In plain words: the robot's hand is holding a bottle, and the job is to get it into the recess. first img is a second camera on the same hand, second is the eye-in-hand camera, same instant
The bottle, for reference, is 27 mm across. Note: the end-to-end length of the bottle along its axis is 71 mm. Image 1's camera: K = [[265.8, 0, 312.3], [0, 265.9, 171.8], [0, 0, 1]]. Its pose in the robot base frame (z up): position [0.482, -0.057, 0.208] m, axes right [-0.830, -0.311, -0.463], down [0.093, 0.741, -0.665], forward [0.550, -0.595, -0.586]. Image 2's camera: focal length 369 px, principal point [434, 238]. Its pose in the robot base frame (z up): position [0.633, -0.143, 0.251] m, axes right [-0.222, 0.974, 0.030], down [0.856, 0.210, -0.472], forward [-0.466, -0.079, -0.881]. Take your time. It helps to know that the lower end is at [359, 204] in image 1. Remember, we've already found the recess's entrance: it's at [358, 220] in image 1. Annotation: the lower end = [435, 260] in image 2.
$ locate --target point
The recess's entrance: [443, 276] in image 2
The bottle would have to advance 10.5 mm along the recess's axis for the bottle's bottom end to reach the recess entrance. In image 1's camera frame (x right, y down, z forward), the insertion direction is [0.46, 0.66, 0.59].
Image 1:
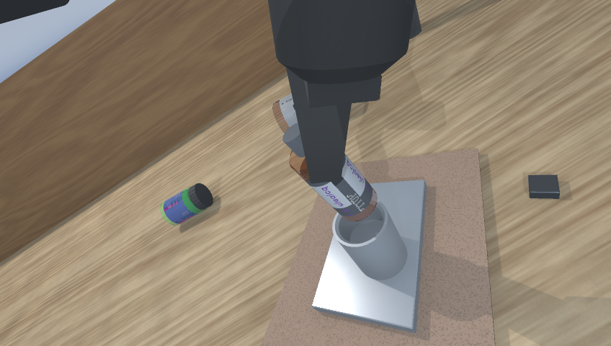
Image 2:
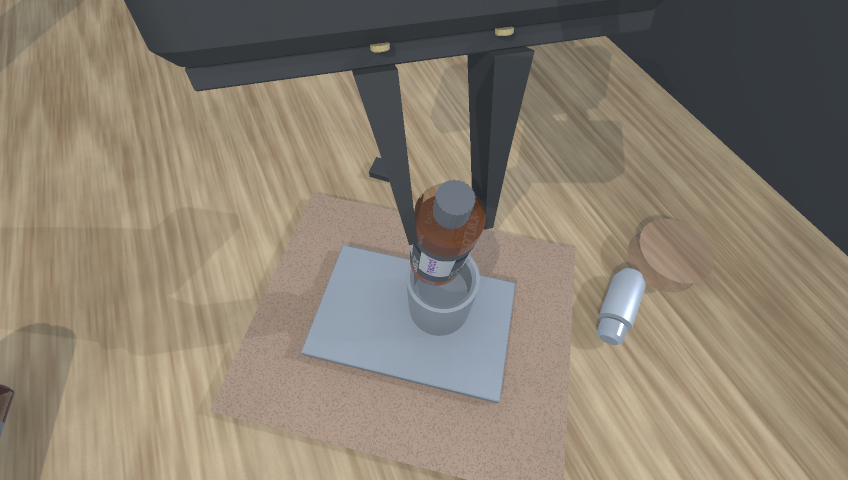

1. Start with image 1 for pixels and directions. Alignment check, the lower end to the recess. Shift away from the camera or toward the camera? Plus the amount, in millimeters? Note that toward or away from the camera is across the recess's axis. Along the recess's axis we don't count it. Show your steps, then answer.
Image 1: lower end at [359, 204], recess at [358, 220]
Image 2: lower end at [435, 260], recess at [443, 276]
Let g be the gap along the axis, d the offset away from image 1's camera, and s the offset to the right in image 1
s ≈ 5.9 mm
In image 1 it looks 8.2 mm out along the axis: 0.65 g + 0.76 d - 0.02 s = 8.2
In image 2 it looks 7.6 mm out along the axis: 0.38 g - 0.5 d + 0.78 s = 7.6
Solving: g = 10.5 mm, d = 2.0 mm
=> Toward, 2.0 mm
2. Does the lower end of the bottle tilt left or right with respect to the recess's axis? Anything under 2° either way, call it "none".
Right
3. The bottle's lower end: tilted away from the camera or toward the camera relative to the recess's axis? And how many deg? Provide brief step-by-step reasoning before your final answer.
Lower end at [359, 204]
50 mm back along its center line: [316, 158]
If it were straight, that would be at [326, 150]
The difference has a component of 0.2 px toward the camera
At about 1.01 px/mm, that's 0.2 / 1.01 = 0.2 mm
Its upper end leans asin(0.2 / 50) = 0° that way
=> 0°
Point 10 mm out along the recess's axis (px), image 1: [353, 211]
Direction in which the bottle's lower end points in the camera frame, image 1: [0.57, 0.58, 0.57]
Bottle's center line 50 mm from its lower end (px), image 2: [447, 222]
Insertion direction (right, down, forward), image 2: [-0.03, 0.47, 0.88]
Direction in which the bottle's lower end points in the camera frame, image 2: [-0.09, 0.36, 0.93]
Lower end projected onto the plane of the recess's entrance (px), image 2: [435, 269]
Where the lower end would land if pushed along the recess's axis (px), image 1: [365, 213]
